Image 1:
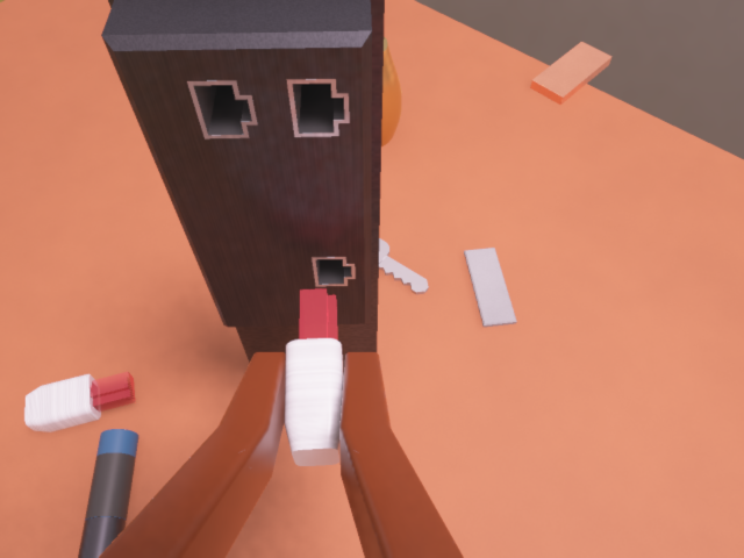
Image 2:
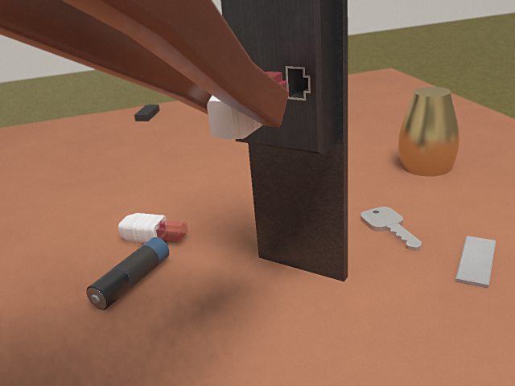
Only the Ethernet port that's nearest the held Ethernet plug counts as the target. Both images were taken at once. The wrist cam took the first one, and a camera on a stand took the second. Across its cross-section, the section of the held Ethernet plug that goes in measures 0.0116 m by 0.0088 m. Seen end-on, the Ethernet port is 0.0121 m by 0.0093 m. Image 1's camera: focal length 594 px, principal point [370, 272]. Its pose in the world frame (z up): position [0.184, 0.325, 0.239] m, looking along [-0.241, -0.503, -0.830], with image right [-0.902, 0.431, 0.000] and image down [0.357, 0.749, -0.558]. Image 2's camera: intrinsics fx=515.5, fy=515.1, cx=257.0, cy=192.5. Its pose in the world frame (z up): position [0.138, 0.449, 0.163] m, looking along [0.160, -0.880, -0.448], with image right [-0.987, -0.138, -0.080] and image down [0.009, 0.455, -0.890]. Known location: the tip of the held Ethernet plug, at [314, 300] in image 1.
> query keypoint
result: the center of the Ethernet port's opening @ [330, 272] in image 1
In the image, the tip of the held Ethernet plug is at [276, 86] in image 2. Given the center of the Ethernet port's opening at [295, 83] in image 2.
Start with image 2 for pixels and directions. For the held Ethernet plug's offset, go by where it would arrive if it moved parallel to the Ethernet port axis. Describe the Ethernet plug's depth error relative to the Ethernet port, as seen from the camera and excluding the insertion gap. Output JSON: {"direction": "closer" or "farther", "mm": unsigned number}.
{"direction": "farther", "mm": 2.8}

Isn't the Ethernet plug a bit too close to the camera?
No

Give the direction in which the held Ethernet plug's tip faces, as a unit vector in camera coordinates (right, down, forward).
[0.50, -0.45, 0.74]

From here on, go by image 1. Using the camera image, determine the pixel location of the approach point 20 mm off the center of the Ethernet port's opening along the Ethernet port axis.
[329, 338]

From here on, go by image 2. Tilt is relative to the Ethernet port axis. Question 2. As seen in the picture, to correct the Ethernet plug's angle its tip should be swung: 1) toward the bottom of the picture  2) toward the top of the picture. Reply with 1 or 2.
1

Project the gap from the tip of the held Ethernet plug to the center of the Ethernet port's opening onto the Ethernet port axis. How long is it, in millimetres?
9.4 mm

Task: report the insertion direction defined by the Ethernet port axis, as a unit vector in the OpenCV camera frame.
[0.53, -0.42, 0.74]

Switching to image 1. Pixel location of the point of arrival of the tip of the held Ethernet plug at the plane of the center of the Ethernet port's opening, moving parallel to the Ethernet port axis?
[315, 269]

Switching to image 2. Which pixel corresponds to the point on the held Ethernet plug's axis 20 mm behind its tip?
[250, 101]

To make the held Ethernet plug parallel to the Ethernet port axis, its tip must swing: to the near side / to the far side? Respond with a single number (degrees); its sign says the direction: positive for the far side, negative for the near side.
-0.8

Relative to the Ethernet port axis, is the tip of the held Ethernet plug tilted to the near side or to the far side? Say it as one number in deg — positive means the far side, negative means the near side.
0.8

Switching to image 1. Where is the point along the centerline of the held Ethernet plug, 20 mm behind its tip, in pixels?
[315, 372]

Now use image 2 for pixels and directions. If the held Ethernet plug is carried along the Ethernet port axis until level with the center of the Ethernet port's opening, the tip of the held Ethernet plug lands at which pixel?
[287, 80]

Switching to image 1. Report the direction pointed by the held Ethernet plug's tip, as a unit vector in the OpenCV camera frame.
[-0.06, -0.84, 0.54]
